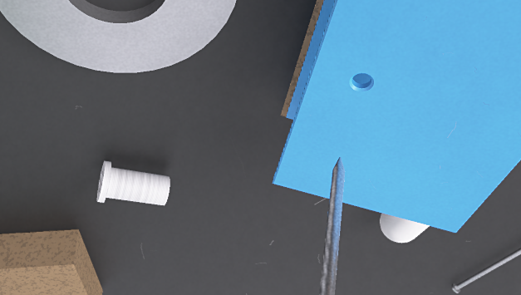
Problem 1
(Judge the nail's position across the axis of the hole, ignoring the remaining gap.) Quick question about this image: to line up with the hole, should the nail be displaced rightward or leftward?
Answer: It should be displaced rightward.
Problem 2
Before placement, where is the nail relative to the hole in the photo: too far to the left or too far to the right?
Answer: It's too far to the left.
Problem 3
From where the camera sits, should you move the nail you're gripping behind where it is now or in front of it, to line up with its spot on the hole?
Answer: In front
